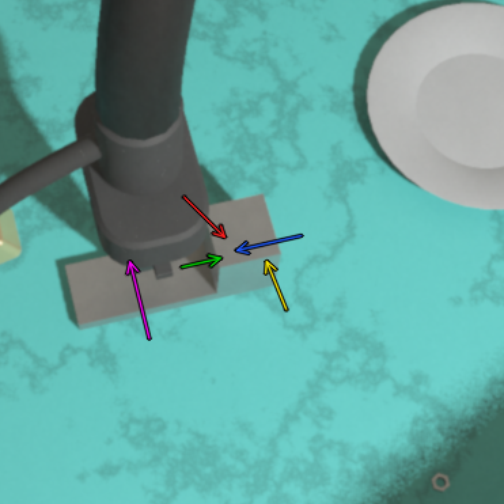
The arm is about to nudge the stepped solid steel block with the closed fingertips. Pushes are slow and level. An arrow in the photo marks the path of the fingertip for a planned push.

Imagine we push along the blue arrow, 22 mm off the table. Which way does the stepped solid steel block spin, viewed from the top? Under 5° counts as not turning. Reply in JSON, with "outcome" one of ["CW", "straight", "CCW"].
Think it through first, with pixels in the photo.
The push goes from (301, 235) to (237, 250).
In the photo, it goes mostly left.
The center of mass is at (208, 258).
The push's line passes through the center of mass.
Pushing left, through the center of mass, slides it with almost no turn.
Answer: {"outcome": "straight"}
